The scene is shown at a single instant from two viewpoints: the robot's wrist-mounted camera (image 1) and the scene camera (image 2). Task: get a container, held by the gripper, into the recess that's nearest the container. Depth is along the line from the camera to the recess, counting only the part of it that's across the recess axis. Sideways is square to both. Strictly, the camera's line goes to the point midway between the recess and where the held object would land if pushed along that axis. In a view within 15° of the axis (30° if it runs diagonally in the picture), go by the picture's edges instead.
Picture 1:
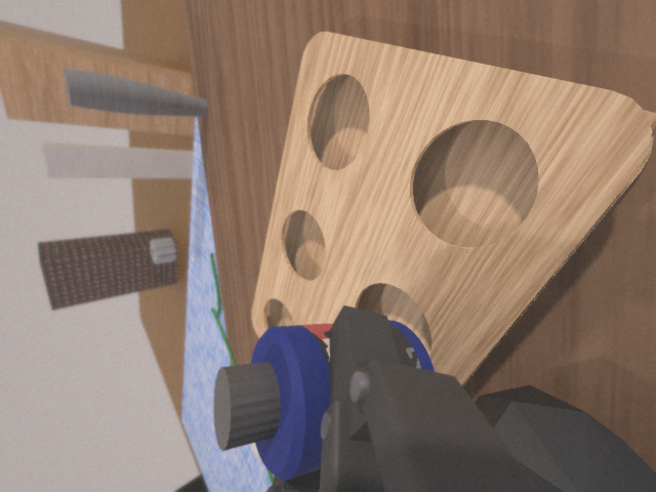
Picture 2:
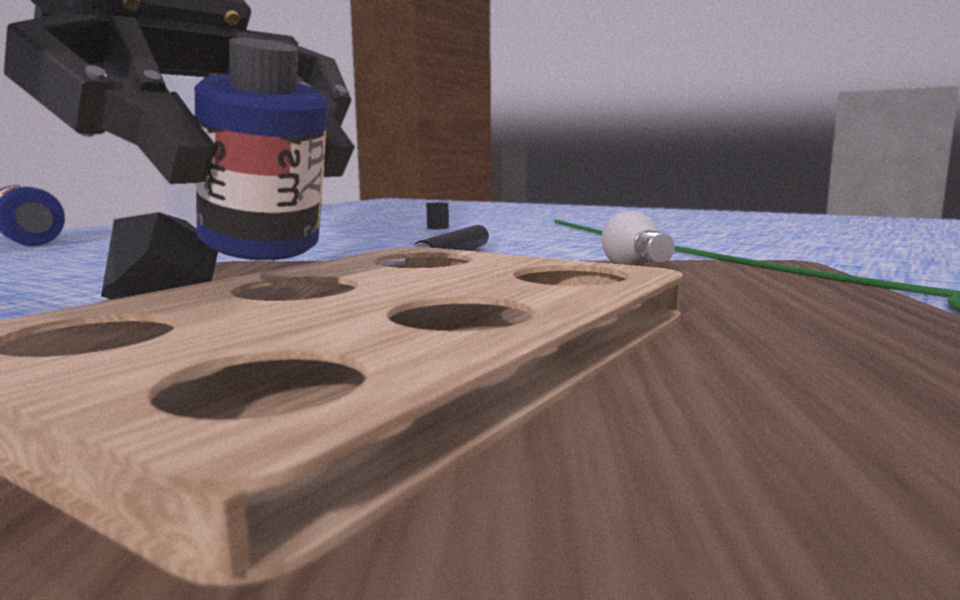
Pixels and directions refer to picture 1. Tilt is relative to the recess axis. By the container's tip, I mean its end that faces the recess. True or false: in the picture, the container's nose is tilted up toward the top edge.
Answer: False

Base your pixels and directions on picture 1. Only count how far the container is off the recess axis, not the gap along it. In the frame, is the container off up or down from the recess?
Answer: down

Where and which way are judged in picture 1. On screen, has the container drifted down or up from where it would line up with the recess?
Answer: Down

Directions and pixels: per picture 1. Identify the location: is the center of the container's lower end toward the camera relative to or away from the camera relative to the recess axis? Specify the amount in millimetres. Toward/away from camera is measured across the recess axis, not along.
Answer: toward, 5.2 mm

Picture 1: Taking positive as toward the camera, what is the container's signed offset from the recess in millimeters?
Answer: +5.2 mm

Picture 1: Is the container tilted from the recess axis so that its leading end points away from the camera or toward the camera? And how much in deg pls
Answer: toward, 0.1 deg
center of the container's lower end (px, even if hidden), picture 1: (397, 373)
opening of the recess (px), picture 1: (388, 328)
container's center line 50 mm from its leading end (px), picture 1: (260, 399)
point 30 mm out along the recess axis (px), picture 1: (336, 357)
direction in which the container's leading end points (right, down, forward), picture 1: [0.85, 0.08, 0.52]
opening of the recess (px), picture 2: (295, 287)
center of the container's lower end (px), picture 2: (259, 239)
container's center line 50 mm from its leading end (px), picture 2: (263, 80)
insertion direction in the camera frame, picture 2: [0.01, 0.98, 0.22]
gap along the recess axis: 14.3 mm
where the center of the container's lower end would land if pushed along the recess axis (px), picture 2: (262, 282)
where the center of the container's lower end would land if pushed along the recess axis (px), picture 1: (418, 357)
